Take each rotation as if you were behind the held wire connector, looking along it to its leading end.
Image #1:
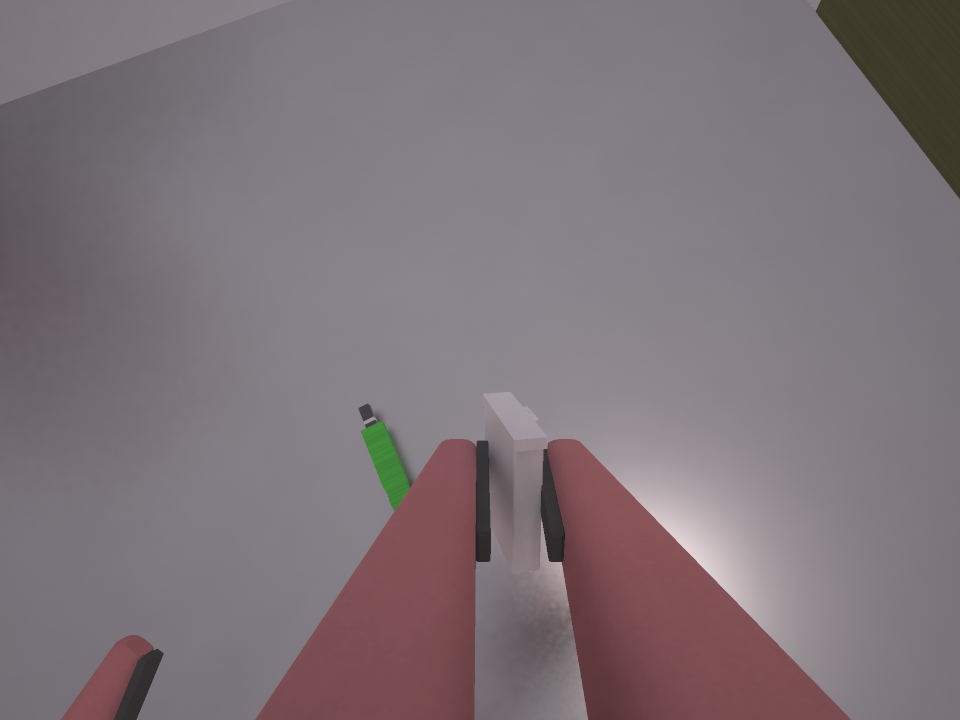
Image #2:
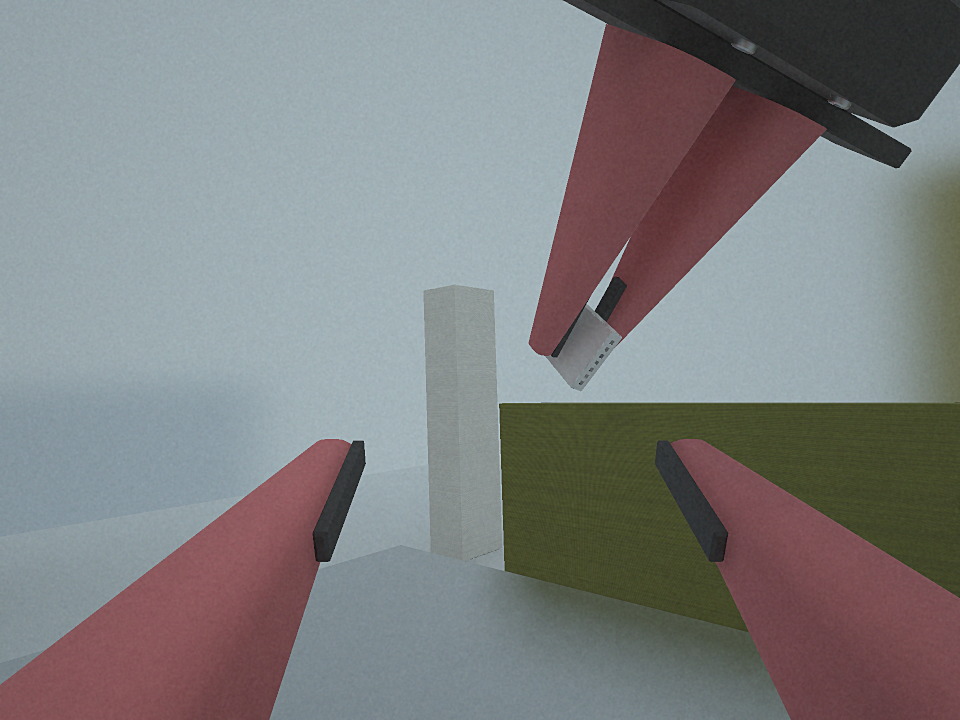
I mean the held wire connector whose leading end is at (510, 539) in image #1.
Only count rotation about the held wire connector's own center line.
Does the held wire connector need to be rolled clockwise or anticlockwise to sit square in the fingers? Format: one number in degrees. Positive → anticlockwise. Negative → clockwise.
-13
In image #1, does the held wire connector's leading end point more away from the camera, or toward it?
Away
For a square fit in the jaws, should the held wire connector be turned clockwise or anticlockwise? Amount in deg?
13 degrees clockwise
